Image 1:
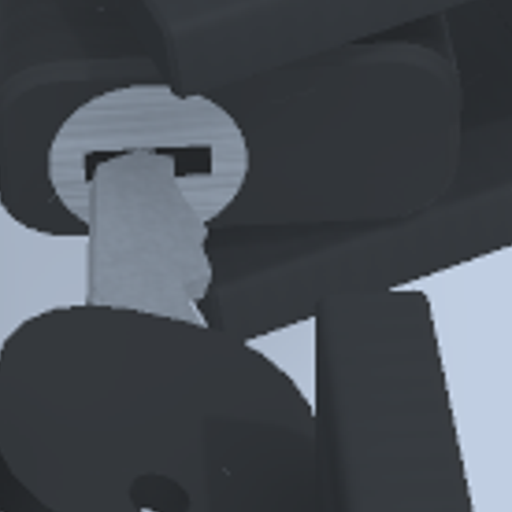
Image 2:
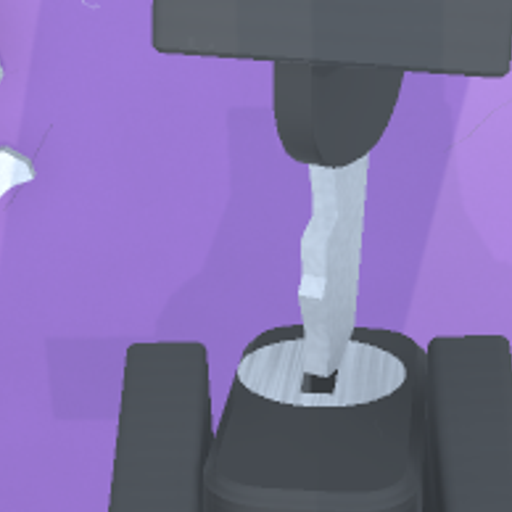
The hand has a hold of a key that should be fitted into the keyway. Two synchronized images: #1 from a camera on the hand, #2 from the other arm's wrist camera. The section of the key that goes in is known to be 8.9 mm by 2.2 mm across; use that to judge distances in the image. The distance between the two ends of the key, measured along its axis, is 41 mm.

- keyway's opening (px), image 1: (147, 163)
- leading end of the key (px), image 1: (151, 165)
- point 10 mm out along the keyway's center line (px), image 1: (153, 250)
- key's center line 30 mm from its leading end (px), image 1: (152, 437)
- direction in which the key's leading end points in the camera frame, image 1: [0.03, -0.58, 0.82]
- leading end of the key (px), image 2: (321, 369)
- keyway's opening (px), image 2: (321, 371)
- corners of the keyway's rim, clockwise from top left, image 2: (310, 349), (342, 350), (333, 394), (299, 392)
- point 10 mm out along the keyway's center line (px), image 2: (322, 266)
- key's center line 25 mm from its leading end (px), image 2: (342, 94)
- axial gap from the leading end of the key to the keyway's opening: 0 mm
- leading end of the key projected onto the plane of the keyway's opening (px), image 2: (321, 372)
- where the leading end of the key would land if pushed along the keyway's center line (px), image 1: (151, 162)
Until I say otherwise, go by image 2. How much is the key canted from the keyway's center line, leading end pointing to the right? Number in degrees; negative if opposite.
-3
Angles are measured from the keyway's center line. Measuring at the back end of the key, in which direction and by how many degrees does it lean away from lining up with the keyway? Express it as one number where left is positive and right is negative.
-3°
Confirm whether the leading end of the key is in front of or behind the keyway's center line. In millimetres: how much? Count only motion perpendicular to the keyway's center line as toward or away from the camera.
0 mm
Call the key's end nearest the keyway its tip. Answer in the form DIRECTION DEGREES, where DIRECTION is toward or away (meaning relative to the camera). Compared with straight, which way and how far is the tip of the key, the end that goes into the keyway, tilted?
toward 2
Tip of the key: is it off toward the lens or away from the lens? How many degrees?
Toward the lens, 2°
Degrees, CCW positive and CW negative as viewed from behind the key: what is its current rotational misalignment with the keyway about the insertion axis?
-18°
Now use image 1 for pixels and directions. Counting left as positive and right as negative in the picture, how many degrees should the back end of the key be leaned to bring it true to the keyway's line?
-2°
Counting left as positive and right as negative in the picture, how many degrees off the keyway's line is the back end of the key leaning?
2°
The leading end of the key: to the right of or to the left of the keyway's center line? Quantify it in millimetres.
0 mm
